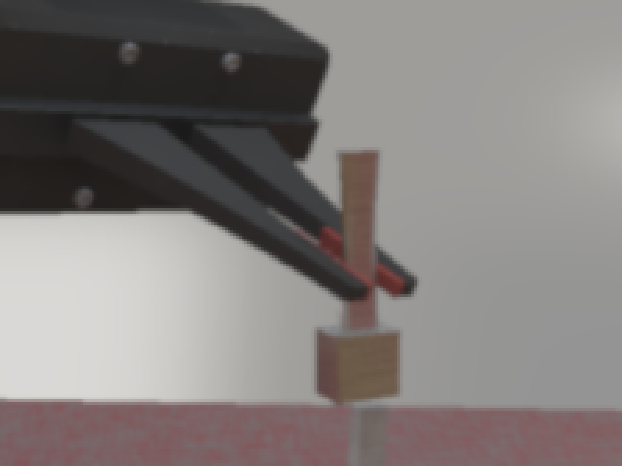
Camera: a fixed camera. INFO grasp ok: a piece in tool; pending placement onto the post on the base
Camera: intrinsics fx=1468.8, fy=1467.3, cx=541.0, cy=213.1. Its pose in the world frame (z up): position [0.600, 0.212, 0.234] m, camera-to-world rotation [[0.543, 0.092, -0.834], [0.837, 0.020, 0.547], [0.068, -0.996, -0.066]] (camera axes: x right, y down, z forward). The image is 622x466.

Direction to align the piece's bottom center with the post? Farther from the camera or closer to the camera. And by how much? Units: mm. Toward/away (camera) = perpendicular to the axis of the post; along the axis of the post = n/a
Hard to tell from this view: somewhere between 3.0 mm closer and 11.0 mm farther. A closer look or another angle would help.
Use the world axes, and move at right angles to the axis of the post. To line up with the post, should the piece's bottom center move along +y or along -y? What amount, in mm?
+y, 4.9 mm
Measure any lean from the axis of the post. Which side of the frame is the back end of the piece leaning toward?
Left
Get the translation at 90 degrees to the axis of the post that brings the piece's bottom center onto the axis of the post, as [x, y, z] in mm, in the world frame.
[-2.5, 4.9, 0.0]
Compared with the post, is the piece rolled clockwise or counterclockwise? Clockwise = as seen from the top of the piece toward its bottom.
clockwise
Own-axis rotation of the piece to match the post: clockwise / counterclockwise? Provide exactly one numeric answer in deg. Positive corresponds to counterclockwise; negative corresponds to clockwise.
8
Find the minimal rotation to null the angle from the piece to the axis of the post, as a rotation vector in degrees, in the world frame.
[-4, -3, 0]
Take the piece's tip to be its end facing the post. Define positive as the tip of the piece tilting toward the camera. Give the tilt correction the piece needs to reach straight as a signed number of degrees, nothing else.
4
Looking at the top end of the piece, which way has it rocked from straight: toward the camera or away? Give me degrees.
Toward the camera, 4°
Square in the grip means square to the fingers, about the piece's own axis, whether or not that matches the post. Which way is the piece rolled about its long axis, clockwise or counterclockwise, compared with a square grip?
clockwise
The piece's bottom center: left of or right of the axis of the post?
left
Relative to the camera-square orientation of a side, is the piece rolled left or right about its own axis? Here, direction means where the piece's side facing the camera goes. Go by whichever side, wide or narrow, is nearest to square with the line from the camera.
right
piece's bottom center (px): (357, 394)
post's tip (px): (370, 405)
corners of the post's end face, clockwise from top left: (351, 405), (379, 402), (389, 405), (361, 408)
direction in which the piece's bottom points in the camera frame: [-0.03, 0.99, 0.15]
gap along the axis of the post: 3.4 mm
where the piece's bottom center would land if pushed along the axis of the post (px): (356, 408)
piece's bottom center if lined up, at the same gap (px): (371, 391)
